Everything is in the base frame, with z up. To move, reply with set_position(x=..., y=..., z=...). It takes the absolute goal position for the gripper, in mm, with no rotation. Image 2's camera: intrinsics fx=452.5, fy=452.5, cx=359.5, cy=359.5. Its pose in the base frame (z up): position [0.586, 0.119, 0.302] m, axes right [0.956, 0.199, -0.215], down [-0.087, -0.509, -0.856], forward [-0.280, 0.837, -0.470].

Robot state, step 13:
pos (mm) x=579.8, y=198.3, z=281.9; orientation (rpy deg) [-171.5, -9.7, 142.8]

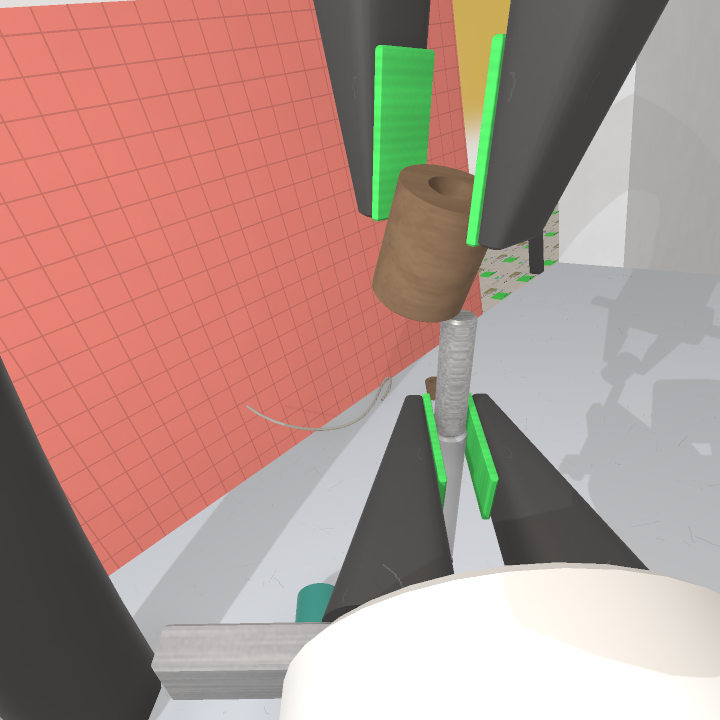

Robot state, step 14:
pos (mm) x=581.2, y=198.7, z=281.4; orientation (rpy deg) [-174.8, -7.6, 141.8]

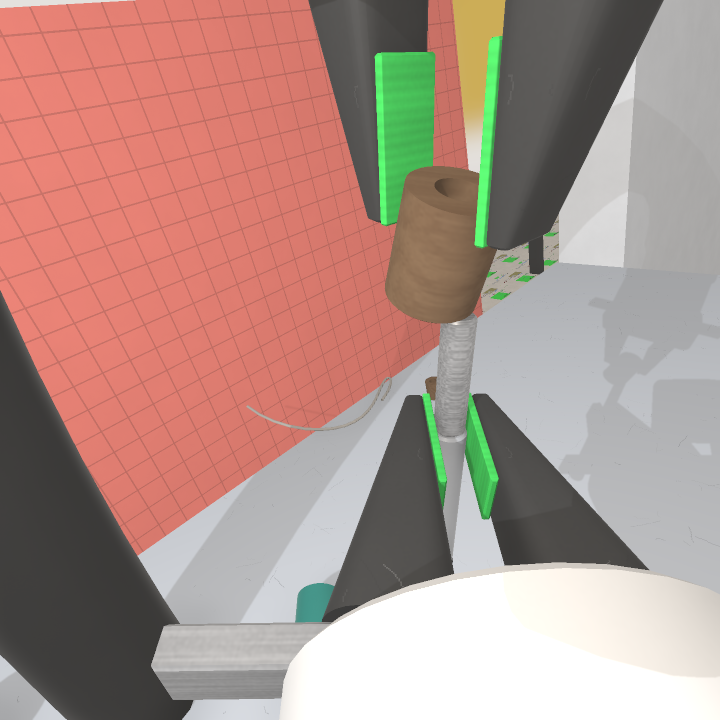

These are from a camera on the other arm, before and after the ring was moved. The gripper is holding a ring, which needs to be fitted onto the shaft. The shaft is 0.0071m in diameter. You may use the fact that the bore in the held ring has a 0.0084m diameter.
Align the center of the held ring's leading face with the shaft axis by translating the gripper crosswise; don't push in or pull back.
set_position(x=587.1, y=198.6, z=280.3)
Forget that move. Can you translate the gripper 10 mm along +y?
set_position(x=581.2, y=208.7, z=281.4)
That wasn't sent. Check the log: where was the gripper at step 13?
x=579.8, y=198.3, z=281.9
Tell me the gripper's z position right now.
281.4 mm
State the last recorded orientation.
[-174.8, -7.6, 141.8]
